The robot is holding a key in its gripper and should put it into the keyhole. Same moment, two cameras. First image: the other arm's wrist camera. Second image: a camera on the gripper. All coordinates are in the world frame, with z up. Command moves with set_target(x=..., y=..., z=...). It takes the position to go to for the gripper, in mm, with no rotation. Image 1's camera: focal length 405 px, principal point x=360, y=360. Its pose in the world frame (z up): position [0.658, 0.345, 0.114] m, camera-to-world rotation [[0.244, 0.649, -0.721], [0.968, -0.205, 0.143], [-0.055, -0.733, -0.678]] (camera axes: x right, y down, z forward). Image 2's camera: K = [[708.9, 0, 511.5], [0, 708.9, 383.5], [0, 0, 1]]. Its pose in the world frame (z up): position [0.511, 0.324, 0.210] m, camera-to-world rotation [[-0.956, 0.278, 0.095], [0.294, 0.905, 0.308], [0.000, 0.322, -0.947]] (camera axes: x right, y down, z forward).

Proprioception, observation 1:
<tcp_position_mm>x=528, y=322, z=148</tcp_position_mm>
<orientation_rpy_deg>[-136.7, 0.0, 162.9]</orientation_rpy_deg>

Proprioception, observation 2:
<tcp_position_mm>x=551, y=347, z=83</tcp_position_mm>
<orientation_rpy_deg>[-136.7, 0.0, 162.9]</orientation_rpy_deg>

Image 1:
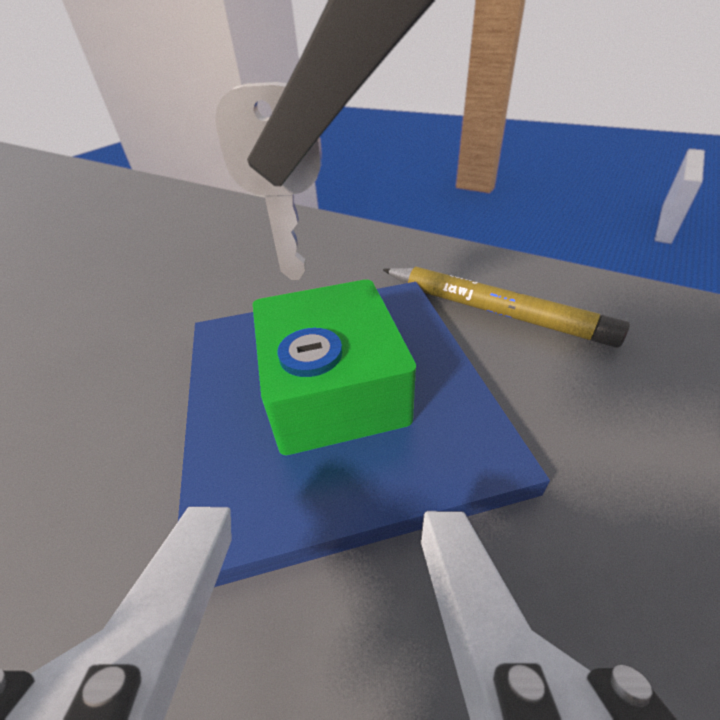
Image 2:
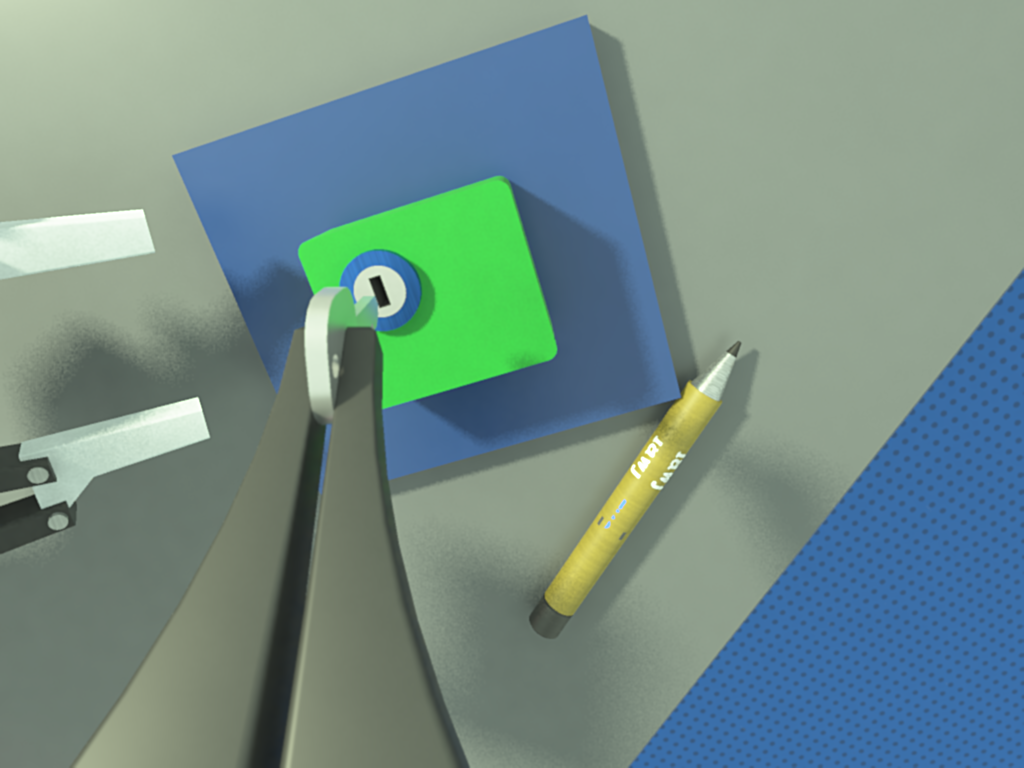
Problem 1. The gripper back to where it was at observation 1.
set_target(x=528, y=322, z=148)

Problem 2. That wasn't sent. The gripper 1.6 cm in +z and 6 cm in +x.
set_target(x=611, y=347, z=99)

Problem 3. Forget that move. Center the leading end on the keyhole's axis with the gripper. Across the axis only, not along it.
set_target(x=554, y=347, z=83)
